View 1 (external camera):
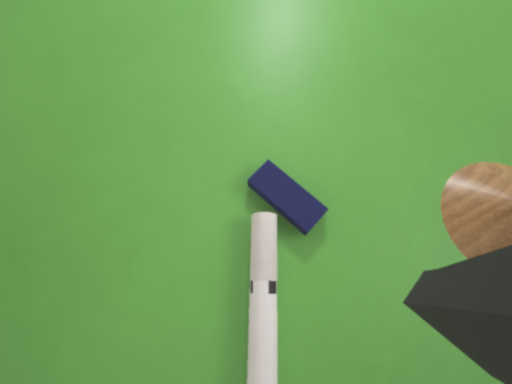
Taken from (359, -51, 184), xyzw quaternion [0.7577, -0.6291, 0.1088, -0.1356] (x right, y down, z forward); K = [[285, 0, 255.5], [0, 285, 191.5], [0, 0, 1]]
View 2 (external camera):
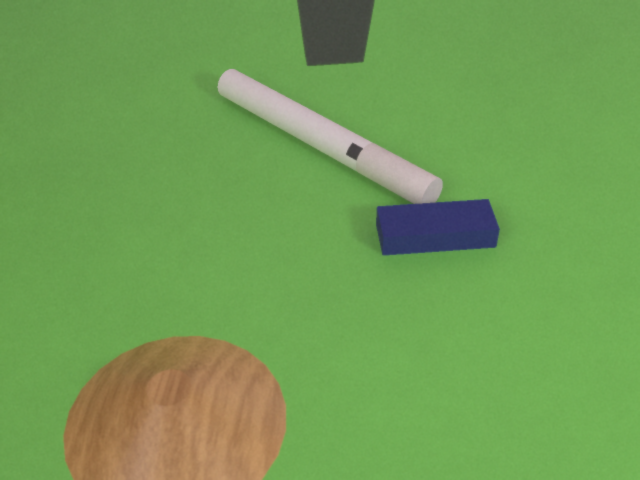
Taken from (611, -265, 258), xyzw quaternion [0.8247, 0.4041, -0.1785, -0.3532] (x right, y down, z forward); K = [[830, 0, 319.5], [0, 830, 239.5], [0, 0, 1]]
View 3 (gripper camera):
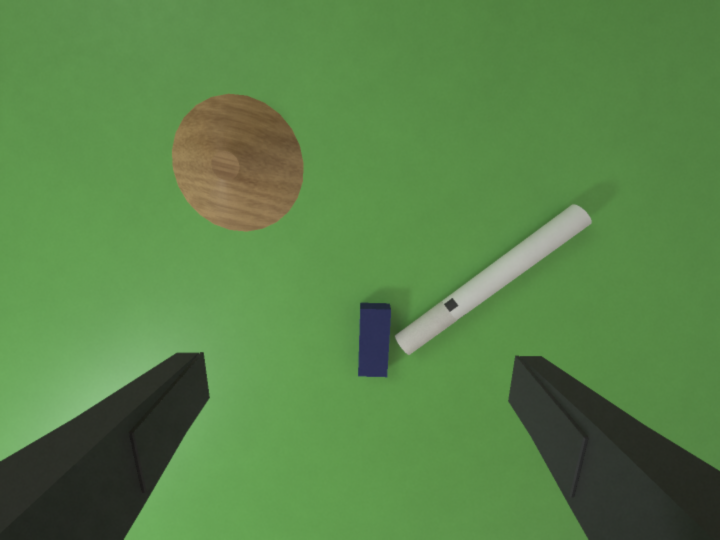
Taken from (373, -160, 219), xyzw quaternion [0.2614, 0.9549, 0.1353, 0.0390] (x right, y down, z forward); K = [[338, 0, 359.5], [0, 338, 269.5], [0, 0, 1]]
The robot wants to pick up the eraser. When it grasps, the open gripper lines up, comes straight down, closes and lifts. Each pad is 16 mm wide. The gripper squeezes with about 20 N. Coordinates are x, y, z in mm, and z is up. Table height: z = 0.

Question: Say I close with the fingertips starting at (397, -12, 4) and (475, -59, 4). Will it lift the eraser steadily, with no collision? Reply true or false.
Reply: true

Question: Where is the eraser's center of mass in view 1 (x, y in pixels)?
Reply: (286, 196)
